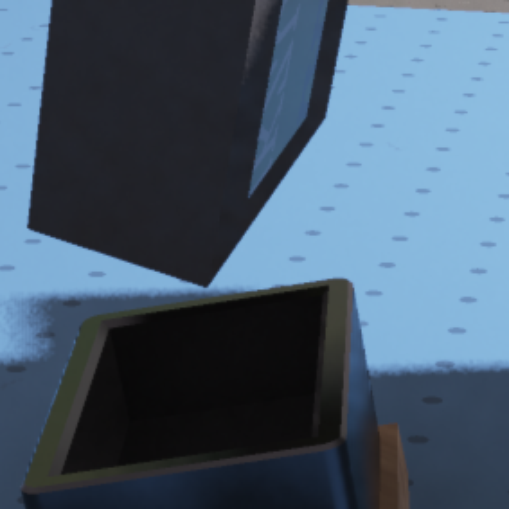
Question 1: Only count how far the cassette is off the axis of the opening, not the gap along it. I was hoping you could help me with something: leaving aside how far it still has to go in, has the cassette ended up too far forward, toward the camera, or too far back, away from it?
back
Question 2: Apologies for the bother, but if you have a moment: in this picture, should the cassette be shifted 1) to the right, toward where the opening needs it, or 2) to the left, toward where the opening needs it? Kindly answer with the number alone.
2
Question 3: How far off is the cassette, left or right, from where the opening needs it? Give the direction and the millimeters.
2 mm right
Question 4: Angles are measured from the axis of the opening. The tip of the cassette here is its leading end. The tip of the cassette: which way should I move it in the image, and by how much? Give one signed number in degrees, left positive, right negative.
-17°
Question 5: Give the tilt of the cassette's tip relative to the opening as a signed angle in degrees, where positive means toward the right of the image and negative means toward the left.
-17°
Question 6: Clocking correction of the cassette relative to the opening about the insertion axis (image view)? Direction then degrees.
CCW 17 deg
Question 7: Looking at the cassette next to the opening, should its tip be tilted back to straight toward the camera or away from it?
Its tip should be tilted back toward the camera.
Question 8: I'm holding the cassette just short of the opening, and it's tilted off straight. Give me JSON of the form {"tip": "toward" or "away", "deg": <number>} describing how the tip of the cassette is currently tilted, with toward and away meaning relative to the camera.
{"tip": "away", "deg": 19}
